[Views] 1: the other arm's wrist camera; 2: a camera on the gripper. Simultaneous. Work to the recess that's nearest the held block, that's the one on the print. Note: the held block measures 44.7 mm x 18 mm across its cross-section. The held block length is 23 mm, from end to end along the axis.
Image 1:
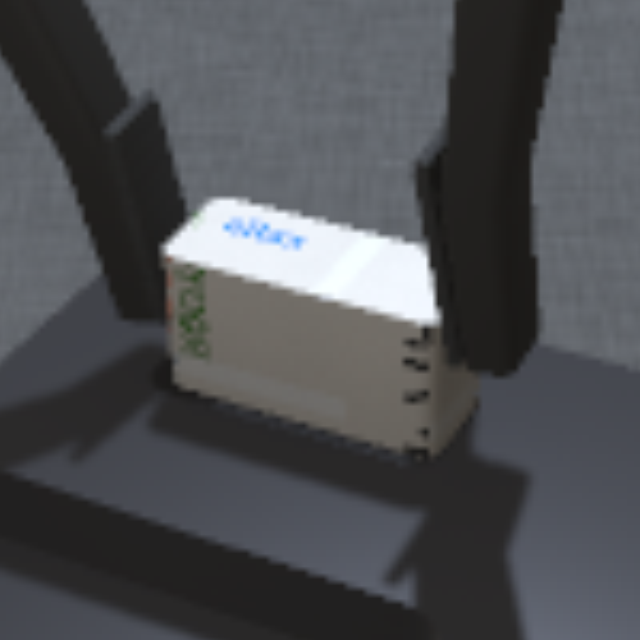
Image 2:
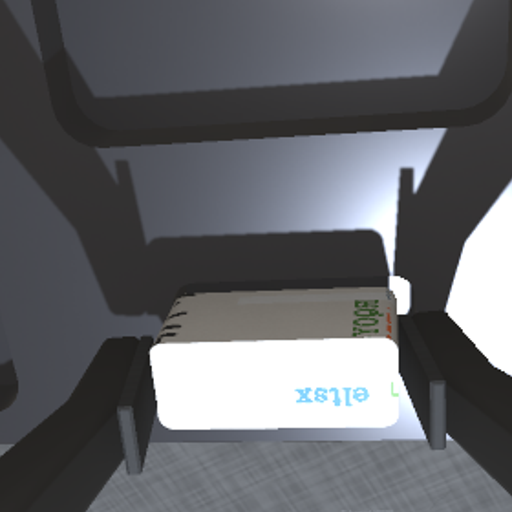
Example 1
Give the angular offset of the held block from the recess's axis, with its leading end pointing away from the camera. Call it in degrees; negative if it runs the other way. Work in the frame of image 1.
1.4
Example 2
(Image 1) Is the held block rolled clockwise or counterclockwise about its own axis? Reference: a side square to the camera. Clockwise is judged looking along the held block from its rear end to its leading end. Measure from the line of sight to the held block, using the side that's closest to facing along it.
clockwise
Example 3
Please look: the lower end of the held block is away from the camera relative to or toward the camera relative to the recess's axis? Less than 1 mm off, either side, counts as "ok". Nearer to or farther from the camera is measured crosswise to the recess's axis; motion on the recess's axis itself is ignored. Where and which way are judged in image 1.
ok
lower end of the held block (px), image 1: [323, 389]
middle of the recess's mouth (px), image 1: [313, 389]
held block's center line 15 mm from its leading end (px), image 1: [322, 305]
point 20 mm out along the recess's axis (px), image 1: [313, 275]
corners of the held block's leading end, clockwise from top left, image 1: [223, 322], [484, 394], [433, 461], [165, 383]
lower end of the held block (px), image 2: [286, 331]
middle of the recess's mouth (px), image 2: [294, 329]
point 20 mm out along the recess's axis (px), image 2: [284, 378]
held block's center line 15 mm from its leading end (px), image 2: [278, 365]
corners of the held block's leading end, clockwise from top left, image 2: [172, 294], [396, 286], [398, 368], [184, 373]
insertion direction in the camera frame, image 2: [0.12, -0.50, 0.86]
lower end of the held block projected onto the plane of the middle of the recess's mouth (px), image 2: [286, 330]
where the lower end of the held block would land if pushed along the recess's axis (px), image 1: [323, 391]
